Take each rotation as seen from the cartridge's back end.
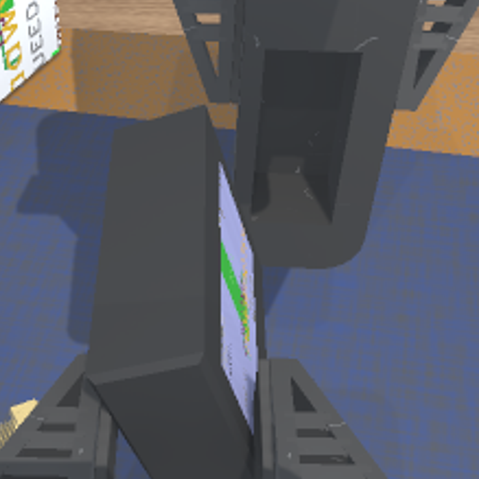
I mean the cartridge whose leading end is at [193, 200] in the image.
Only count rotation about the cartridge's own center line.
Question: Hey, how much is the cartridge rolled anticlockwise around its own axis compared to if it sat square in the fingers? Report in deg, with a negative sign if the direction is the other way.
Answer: 19
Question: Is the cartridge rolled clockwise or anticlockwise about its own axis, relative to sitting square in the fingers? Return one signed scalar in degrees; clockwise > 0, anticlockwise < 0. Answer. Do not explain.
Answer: -19
